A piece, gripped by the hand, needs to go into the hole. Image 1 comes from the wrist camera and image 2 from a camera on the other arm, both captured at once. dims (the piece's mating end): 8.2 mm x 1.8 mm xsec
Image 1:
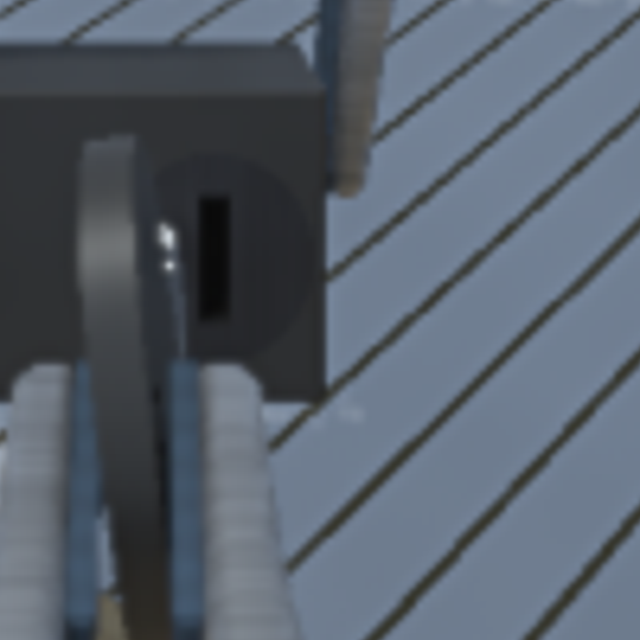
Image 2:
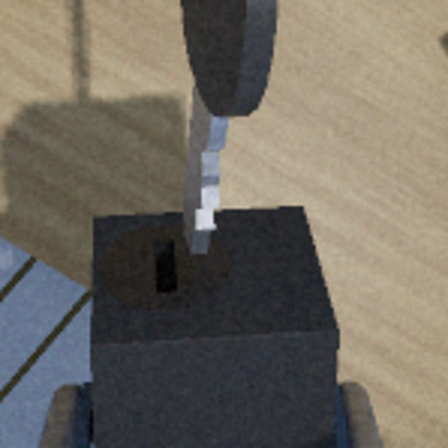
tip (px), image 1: (167, 263)
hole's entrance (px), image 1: (214, 258)
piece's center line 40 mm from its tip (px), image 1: (133, 425)
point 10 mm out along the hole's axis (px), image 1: (222, 295)
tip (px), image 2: (196, 246)
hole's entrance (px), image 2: (165, 265)
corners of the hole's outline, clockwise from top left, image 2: (153, 240), (173, 239), (178, 291), (156, 293)
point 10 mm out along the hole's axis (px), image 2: (164, 188)
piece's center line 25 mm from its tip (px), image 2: (216, 46)
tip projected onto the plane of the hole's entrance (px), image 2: (196, 265)
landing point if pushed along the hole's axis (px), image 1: (166, 254)
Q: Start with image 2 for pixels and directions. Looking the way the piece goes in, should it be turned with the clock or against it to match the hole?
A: With it
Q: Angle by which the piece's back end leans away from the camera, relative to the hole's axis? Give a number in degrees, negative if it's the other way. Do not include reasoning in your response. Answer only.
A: -2
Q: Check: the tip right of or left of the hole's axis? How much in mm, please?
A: right, 3 mm
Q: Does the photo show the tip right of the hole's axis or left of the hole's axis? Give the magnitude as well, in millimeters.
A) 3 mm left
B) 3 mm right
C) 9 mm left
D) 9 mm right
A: B
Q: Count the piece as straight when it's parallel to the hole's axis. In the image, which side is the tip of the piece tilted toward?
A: Left
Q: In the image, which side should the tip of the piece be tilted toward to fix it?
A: Right
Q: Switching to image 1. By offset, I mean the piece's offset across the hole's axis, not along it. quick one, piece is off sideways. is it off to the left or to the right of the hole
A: to the left
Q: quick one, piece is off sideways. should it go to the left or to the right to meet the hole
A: to the right
